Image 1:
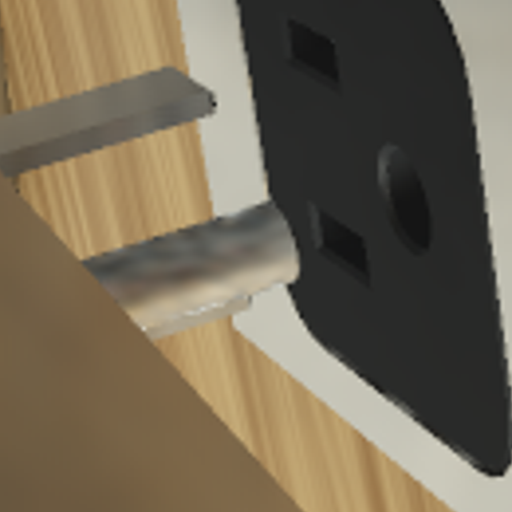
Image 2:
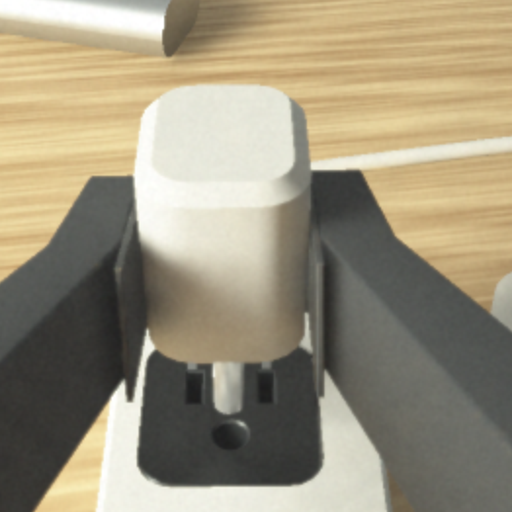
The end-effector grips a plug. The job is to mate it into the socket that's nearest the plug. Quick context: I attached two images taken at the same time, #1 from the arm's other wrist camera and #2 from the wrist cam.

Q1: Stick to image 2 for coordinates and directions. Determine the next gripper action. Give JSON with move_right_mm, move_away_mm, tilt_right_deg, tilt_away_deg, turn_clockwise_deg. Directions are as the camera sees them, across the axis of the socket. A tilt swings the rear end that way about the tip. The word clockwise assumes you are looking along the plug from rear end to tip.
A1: {"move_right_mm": 0.2, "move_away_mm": 0.0, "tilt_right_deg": 1, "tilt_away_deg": 0, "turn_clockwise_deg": 0}
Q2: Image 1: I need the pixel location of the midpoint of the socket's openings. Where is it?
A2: (360, 172)
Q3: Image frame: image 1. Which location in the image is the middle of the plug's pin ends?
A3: (248, 209)
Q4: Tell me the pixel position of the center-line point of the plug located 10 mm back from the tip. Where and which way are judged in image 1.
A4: (90, 259)
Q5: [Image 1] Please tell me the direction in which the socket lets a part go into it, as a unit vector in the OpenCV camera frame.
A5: [0.94, -0.28, 0.18]
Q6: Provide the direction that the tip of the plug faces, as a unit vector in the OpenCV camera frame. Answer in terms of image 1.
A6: [0.94, -0.29, 0.18]
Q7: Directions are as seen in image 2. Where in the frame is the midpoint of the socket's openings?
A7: (230, 408)
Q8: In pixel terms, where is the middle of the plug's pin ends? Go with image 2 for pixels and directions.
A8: (229, 379)
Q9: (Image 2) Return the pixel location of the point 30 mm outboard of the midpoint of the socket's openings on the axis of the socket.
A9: (229, 277)
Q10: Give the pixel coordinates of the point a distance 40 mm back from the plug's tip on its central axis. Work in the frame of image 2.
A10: (224, 187)
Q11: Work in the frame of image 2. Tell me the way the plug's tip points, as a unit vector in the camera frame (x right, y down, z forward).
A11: [0.00, 0.79, 0.61]
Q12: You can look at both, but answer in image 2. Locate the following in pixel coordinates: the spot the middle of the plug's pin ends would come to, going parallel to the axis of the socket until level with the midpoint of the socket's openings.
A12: (229, 408)
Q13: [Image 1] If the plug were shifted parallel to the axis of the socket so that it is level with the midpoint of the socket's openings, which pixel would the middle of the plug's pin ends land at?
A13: (360, 175)
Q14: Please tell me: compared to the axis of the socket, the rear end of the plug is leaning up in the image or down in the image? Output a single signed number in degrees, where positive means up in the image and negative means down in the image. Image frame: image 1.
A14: 0
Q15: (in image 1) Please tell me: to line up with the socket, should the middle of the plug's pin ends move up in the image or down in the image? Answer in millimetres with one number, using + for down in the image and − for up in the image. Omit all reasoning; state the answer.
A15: -0.2
